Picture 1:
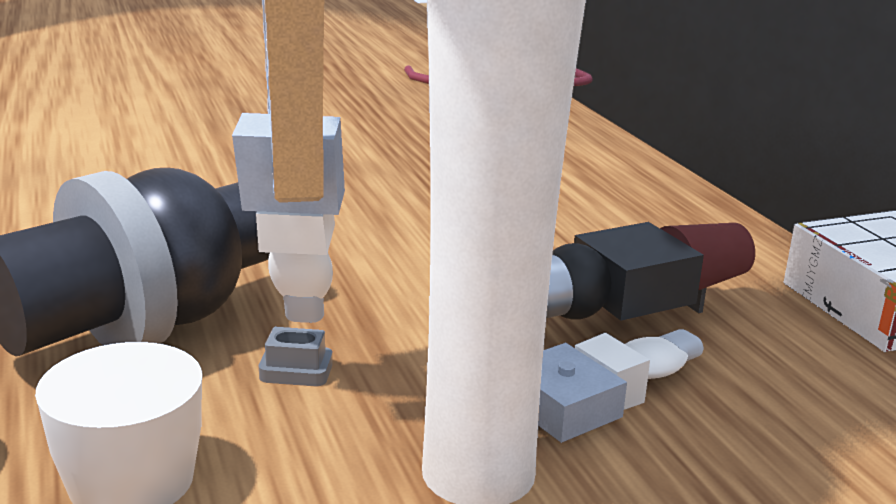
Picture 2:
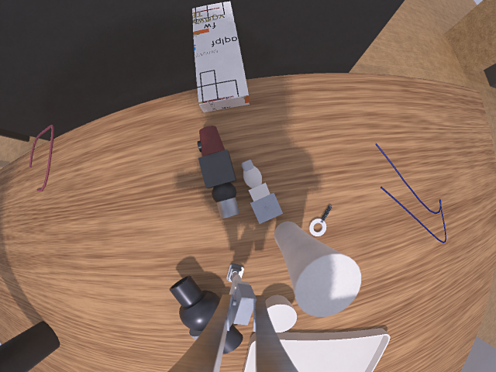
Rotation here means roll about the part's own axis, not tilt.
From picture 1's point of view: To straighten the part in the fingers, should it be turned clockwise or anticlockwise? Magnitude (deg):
anticlockwise, 15°

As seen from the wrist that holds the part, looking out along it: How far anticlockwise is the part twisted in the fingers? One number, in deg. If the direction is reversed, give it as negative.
-15

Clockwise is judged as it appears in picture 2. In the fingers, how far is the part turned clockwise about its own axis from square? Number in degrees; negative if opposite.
15
